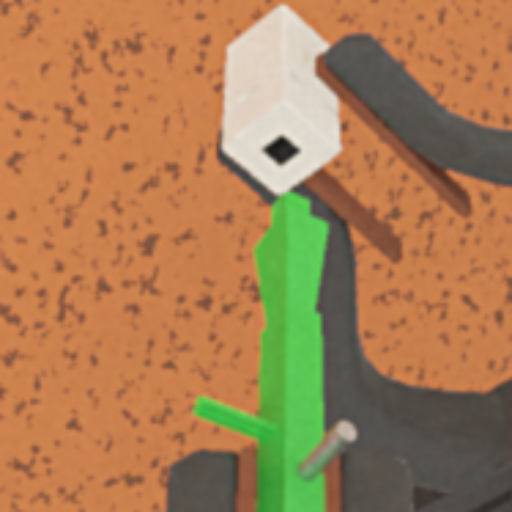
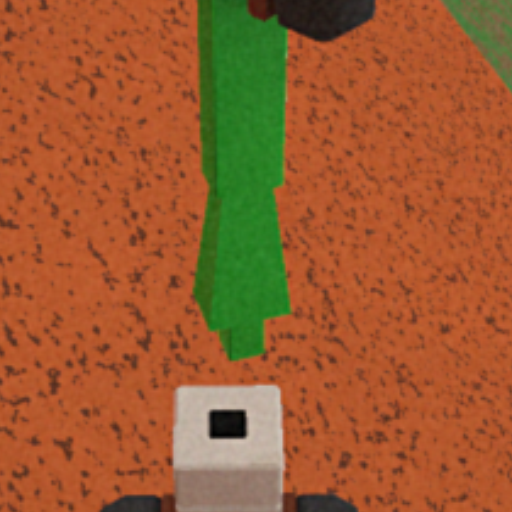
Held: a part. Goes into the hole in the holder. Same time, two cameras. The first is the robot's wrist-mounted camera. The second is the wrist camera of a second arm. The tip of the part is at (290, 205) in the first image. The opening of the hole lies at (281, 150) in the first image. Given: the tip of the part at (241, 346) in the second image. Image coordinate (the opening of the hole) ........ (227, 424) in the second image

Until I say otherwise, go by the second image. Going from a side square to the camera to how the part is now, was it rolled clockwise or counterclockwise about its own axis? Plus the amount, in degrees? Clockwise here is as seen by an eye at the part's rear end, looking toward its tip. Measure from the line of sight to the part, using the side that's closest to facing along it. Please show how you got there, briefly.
Across its tip, its midline runs from (223, 350) to (259, 342)
Square to the camera, that would run from (222, 345) to (260, 346)
So it's rolled about 18° counterclockwise
So: 18° counterclockwise
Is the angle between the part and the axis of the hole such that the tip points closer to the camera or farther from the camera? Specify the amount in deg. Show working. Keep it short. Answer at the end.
Tip at (241, 346)
30 mm back along its center line: (242, 83)
If it were straight, that would be at (241, 85)
The difference has a component of 2.5 px farther from the camera
At about 6.91 px/mm, that's 2.5 / 6.91 = 0.4 mm
Its rear end leans asin(0.4 / 30) = 1° that way, so its tip points closer to the camera
So: 1° closer
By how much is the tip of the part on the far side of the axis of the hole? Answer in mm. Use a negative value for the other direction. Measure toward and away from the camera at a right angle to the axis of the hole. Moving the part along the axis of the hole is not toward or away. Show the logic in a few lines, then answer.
The second image: tip at (241, 346), hole at (227, 424)
The first image: tip at (290, 205), hole at (281, 150)
Let g be the gap along the axis, d the offset away from the second image's camera, and s the offset to the right in the second image
s ≈ 1.4 mm
In the second image it looks 7.5 mm out along the axis: 0.64 g + 0.77 d - 0.01 s = 7.5
In the first image it looks 6.6 mm out along the axis: 0.62 g - 0.58 d - 0.53 s = 6.6
Solving: g = 11.8 mm, d = 0.0 mm
So: 0.0
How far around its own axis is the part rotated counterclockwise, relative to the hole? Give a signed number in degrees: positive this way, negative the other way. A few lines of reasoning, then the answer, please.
Across its tip, its midline runs from (223, 350) to (259, 342)
Matched to the hole, that would run from (222, 346) to (260, 345)
So it's rolled about 17° counterclockwise
So: 17
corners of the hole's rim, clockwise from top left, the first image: (259, 149), (282, 133), (303, 151), (280, 167)
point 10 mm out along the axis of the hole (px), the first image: (281, 200)
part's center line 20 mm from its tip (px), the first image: (290, 322)
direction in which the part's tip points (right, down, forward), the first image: [0.03, -0.67, 0.74]
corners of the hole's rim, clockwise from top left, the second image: (208, 409), (246, 409), (247, 438), (208, 439)
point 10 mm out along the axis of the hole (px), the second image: (227, 358)
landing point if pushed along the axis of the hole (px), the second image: (241, 424)
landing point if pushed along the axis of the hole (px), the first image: (289, 144)
